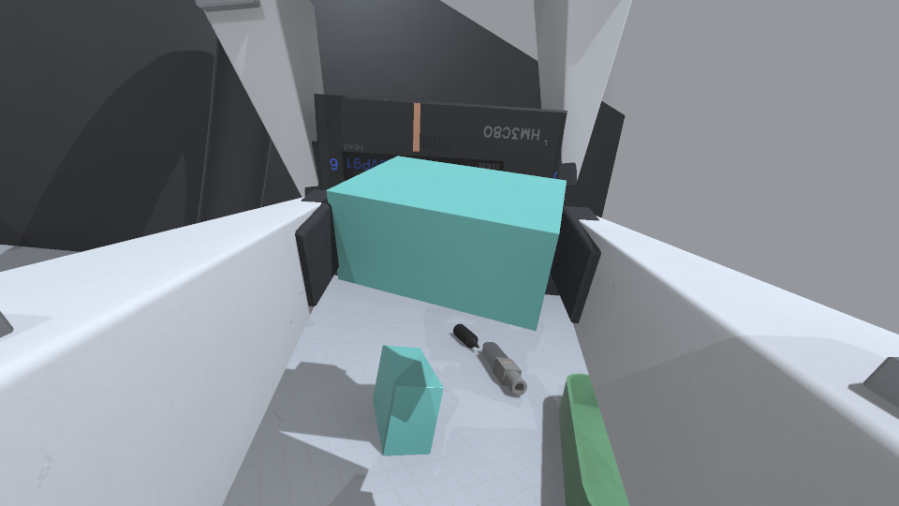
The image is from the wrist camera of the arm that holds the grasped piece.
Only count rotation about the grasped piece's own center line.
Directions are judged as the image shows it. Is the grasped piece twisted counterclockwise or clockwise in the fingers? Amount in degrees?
0°
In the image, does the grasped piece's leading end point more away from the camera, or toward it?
Away
